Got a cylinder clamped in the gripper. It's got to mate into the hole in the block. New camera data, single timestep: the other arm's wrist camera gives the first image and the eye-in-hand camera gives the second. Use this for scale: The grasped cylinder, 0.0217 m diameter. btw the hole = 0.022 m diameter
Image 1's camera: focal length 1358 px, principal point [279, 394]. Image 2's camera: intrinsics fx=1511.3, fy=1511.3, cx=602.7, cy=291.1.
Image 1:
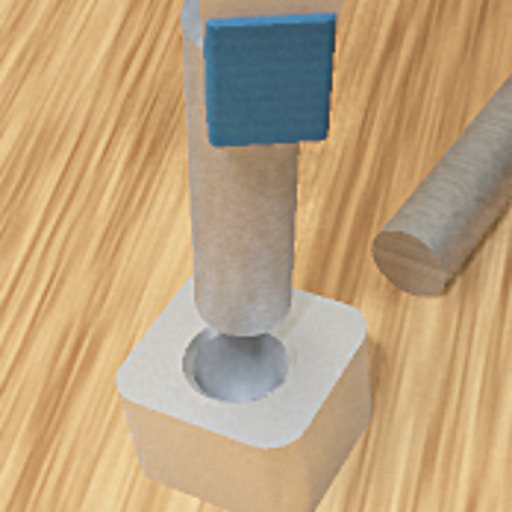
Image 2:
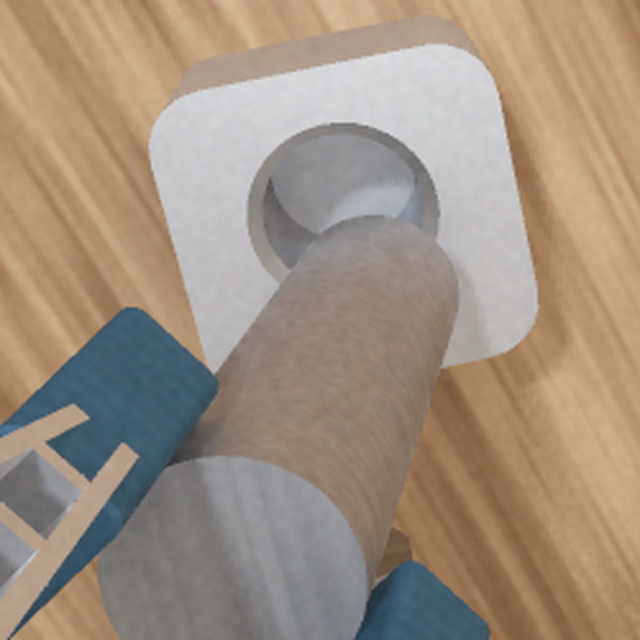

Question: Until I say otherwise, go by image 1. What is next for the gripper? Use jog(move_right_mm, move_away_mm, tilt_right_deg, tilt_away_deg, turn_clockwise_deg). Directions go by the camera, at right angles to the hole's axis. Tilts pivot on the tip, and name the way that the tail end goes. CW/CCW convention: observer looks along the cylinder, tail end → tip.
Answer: jog(-3.1, -8.3, -6, 8, 0)
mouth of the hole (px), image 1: [239, 358]
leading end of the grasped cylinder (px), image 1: [243, 297]
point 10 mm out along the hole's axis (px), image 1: [234, 328]
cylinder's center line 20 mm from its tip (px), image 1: [243, 239]
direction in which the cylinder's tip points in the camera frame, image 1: [-0.02, 0.55, 0.84]
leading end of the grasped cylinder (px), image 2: [376, 295]
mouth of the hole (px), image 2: [344, 216]
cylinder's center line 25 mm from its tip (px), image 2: [345, 357]
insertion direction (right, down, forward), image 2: [-0.16, -0.30, 0.94]
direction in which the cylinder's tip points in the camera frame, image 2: [0.00, -0.28, 0.96]
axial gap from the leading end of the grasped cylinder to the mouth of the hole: 10.9 mm
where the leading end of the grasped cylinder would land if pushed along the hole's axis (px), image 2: [375, 271]
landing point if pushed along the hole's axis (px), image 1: [248, 330]
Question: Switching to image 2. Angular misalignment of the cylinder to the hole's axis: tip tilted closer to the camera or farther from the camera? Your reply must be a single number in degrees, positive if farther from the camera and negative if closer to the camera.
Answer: 1.3
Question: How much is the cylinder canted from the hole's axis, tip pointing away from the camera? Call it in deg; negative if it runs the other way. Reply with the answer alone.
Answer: 1.3
